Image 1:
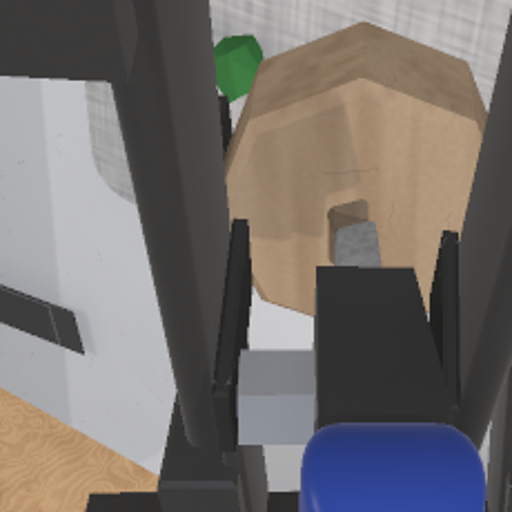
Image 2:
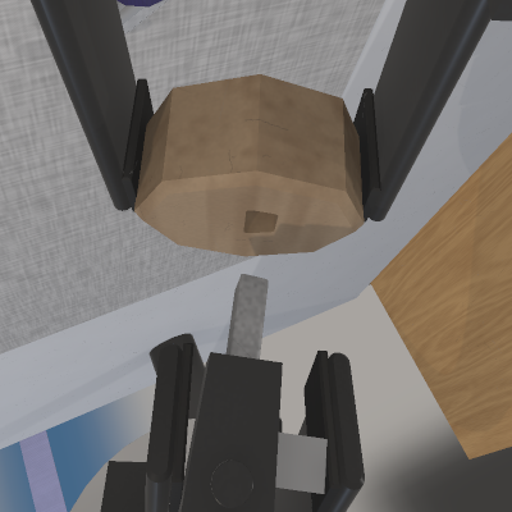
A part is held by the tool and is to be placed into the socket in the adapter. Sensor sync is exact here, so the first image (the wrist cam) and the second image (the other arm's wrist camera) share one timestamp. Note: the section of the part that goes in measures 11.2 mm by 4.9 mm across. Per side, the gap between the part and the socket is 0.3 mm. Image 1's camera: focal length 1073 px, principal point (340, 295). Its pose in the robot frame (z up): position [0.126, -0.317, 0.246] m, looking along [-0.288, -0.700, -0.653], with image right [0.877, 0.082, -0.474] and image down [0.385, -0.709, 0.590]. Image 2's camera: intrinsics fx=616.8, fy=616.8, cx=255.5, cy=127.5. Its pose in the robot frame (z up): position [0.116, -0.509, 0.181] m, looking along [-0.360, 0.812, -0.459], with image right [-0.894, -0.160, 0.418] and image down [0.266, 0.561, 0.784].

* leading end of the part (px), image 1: (353, 255)
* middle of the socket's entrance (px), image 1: (348, 236)
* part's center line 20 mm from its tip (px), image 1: (365, 360)
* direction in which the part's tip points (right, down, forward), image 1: [-0.06, -0.61, 0.79]
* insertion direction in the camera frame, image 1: [0.03, -0.61, 0.79]
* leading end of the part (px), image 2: (251, 283)
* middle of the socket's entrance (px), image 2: (260, 222)
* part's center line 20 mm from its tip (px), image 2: (235, 410)
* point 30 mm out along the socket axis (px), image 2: (254, 412)
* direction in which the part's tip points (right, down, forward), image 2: [0.12, -0.87, 0.47]
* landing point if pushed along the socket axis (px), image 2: (253, 229)
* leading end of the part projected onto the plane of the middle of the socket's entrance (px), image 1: (355, 213)
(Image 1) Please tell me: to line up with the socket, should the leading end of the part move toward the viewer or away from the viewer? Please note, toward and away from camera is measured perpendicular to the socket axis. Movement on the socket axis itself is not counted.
away
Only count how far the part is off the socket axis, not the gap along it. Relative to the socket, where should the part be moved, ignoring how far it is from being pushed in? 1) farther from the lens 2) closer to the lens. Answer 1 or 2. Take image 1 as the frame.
1
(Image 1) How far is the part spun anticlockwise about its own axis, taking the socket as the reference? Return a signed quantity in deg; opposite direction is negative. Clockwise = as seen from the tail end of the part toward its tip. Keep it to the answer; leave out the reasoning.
-3
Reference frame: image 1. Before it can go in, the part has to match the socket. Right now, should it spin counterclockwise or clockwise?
counterclockwise
